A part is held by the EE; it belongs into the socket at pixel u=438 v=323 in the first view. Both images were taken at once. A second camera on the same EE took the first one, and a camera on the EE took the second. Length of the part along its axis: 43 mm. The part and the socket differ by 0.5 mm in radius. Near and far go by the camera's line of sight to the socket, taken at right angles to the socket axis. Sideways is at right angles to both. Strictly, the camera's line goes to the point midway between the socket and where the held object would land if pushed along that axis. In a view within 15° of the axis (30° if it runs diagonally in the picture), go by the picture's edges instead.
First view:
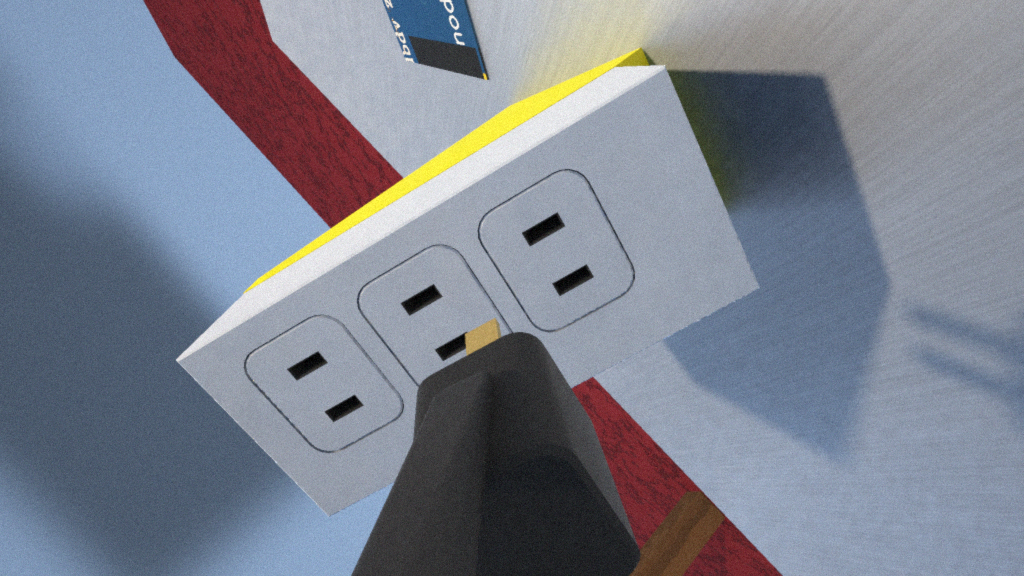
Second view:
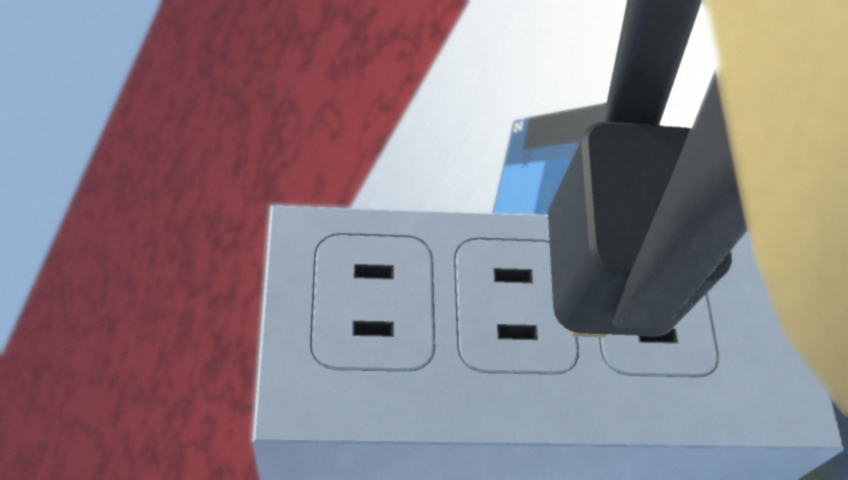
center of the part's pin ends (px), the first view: x=499, y=352
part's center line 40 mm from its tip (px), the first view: x=527, y=530
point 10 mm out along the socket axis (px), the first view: x=435, y=346
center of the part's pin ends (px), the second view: x=585, y=301
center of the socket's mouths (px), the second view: x=515, y=303
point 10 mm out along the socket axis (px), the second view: x=524, y=280
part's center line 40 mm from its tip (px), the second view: x=651, y=203
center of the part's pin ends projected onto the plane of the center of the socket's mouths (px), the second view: x=568, y=331
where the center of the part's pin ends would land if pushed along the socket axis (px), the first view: x=496, y=321
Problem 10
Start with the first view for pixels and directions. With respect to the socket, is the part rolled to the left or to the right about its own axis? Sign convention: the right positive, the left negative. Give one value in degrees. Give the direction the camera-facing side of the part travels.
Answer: 1
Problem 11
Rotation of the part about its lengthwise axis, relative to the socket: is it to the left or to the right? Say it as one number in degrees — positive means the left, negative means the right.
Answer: -1
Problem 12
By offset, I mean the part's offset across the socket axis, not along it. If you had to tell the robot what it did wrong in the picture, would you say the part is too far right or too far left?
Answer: I'd say it's too far right.
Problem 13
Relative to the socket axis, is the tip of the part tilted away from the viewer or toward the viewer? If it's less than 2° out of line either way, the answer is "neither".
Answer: toward
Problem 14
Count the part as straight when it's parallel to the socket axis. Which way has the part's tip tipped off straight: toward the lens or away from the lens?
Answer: Toward the lens, by 4°.
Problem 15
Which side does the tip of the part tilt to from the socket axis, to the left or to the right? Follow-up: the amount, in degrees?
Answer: left, 2°
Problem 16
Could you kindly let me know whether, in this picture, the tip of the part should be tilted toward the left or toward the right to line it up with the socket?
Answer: The tip should be tilted toward the right.
